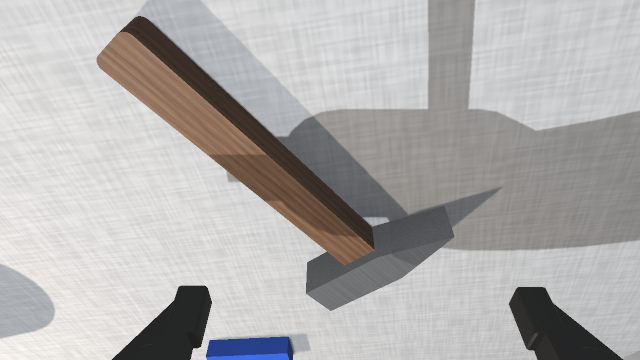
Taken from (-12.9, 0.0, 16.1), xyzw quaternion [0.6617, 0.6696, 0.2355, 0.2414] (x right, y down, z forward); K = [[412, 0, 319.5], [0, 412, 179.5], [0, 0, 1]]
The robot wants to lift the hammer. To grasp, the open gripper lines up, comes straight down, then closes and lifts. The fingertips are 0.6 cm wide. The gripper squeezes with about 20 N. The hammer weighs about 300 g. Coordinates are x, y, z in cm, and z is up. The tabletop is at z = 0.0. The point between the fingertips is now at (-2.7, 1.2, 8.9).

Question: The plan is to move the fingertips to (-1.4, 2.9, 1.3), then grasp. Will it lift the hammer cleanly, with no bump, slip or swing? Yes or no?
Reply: No
